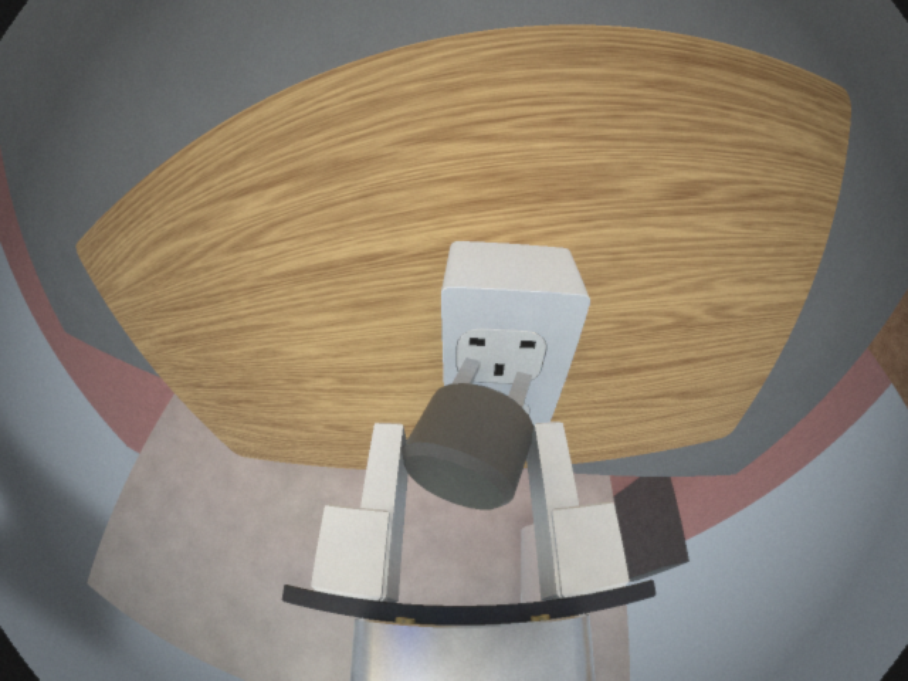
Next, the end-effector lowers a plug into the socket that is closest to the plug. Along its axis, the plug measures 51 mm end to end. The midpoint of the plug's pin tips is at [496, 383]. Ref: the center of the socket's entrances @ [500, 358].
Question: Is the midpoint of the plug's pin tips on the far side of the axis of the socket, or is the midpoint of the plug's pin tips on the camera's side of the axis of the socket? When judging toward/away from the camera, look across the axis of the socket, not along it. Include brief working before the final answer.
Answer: Leading end at [496, 383], socket at [500, 358]
Gap along the axis ≈ 12.2 mm
Pushed straight in, it lands at [496, 363]
Its miss has a component of 4.8 px away from the camera
Scale that way ≈ 1.54 px/mm
Offset = 4.8 / 1.54 = 3.1 mm
Answer: far side

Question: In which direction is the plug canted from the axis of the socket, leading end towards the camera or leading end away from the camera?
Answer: away

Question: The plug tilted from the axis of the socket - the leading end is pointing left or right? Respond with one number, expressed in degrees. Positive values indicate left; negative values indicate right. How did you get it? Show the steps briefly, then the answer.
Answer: Leading end at [496, 383]
50 mm back along its center line: [453, 484]
If it were straight, that would be at [496, 493]
The difference has a component of 43.6 px left
At about 2.91 px/mm, that's 43.6 / 2.91 = 15.0 mm
Its rear end leans asin(15.0 / 50) = 17° that way, so its leading end points right
Answer: -17

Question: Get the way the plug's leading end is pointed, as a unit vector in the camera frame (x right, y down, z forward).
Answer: [0.36, -0.60, 0.71]

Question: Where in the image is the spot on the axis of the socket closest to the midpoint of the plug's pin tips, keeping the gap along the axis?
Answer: [501, 379]
